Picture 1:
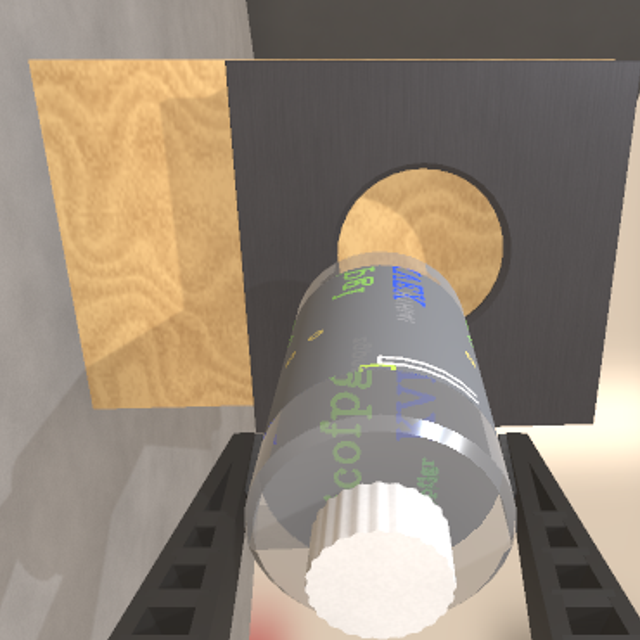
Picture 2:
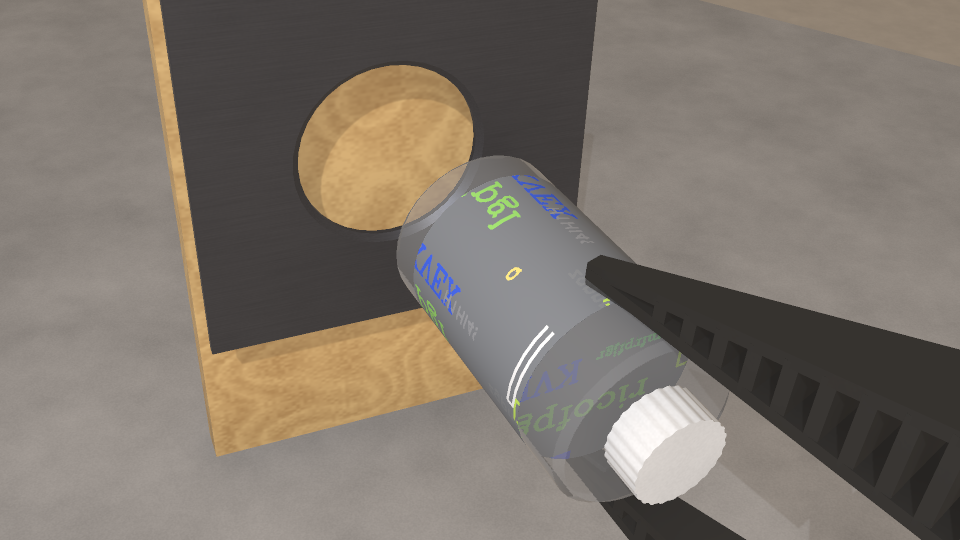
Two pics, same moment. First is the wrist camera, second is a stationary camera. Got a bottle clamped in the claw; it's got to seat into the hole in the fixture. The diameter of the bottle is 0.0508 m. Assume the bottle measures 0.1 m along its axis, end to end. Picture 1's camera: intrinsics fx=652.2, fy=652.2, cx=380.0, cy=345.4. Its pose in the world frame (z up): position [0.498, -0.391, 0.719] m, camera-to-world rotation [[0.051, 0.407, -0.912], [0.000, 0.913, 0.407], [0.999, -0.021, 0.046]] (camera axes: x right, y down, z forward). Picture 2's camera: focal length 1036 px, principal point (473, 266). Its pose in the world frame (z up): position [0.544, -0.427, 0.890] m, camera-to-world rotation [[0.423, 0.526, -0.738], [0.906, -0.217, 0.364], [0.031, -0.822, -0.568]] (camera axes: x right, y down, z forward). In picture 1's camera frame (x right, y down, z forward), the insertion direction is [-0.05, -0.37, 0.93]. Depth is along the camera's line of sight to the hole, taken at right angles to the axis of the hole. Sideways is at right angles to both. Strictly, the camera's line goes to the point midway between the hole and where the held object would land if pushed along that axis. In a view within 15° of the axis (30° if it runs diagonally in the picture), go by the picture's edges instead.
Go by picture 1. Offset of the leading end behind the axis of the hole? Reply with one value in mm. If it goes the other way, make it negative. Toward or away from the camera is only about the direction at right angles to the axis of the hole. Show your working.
Picture 1: leading end at (380, 329), hole at (421, 256)
Picture 2: leading end at (472, 229), hole at (391, 155)
Let g be the gap along the axis, d the offset away from picture 1's camera, and s the offset to the right in picture 1
s ≈ -18.8 mm
In picture 1 it looks 14.8 mm out along the axis: 0.27 g + 0.95 d + 0.16 s = 14.8
In picture 2 it looks 30.9 mm out along the axis: 0.55 g + 0.21 d - 0.8 s = 30.9
Solving: g = 24.3 mm, d = 11.8 mm
Answer: 11.8
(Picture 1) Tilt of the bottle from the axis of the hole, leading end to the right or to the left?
Right
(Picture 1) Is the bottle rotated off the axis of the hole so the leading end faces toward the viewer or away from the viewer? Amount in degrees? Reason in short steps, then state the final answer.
Leading end at (380, 329)
50 mm back along its center line: (380, 421)
If it were straight, that would be at (391, 403)
The difference has a component of 15.1 px away from the viewer
At about 3.81 px/mm, that's 15.1 / 3.81 = 4.0 mm
Its tail end leans asin(4.0 / 50) = 5° that way, so its leading end points toward the viewer
Answer: Toward, 5°
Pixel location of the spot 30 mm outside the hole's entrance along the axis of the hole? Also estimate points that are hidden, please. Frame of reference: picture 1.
(433, 281)
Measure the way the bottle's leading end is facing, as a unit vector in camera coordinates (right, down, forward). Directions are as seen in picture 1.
[0.00, -0.46, 0.89]
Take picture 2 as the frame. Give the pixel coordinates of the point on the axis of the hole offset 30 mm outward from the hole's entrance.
(427, 205)
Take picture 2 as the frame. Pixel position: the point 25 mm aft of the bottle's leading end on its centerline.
(515, 277)
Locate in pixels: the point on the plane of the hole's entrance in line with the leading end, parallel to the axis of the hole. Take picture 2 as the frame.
(442, 189)
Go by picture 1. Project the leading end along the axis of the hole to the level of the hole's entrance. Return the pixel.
(376, 304)
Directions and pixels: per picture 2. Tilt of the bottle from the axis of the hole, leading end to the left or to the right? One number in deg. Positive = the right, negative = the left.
-3
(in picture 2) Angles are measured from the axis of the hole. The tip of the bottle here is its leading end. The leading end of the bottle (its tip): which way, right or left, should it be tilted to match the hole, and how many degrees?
Right, 3°
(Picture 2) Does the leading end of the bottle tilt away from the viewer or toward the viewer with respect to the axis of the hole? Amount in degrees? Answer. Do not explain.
Toward, 5°
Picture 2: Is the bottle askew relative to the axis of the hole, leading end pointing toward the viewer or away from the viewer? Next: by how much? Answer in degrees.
Toward, 5°
